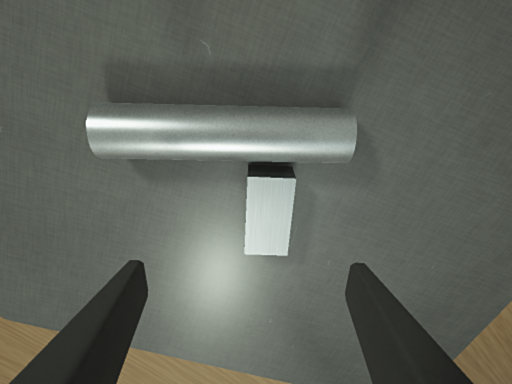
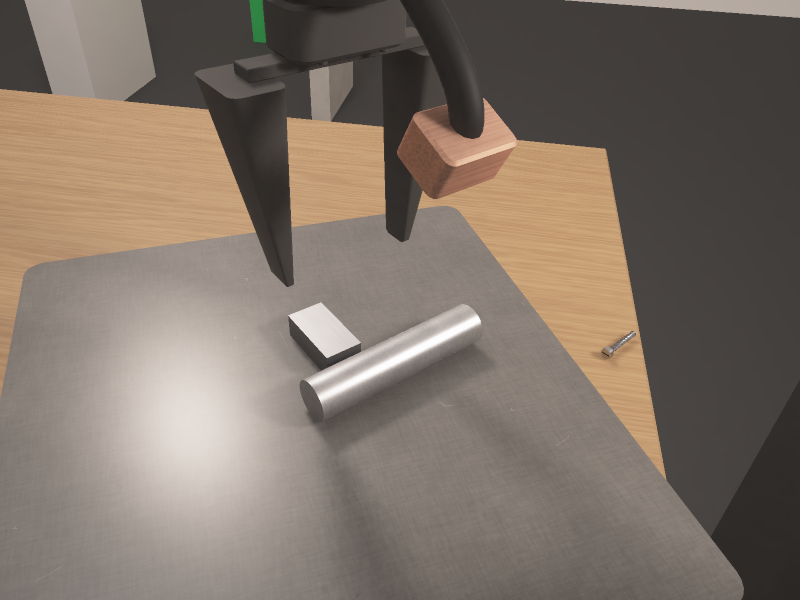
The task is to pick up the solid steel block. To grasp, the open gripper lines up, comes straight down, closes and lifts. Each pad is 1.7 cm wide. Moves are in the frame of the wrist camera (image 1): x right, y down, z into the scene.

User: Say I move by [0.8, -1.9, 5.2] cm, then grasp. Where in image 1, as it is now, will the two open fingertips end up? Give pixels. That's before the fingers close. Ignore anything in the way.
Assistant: [195, 215] and [334, 218]

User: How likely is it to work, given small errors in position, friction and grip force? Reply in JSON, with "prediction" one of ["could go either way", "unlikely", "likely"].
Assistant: {"prediction": "could go either way"}
